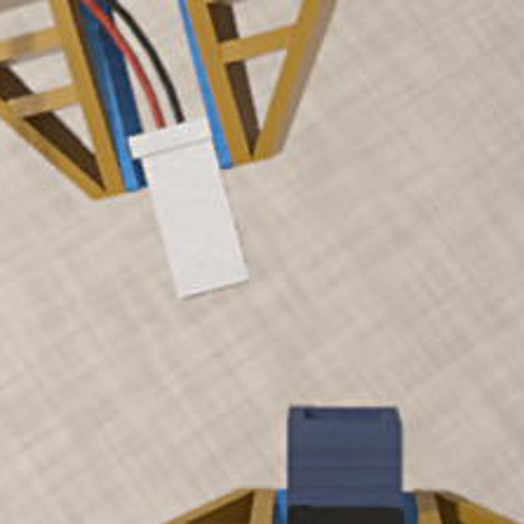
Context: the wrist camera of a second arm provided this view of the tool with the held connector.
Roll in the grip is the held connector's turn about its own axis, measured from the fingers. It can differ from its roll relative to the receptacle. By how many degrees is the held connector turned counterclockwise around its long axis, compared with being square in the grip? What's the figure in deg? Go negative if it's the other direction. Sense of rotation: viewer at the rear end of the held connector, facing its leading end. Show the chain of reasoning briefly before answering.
Across its leading end, its midline runs from [181, 299] to [250, 280]
Square in the fingers, that would run from [183, 298] to [249, 281]
So it's rolled about 14° counterclockwise
=> 14
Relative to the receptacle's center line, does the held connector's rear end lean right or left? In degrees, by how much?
15° left
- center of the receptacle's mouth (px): [343, 414]
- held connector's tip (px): [215, 289]
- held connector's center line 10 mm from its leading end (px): [189, 190]
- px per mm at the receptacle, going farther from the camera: 2.2
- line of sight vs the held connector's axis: 86°
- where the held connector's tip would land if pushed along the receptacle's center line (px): [216, 412]
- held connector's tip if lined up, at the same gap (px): [342, 290]
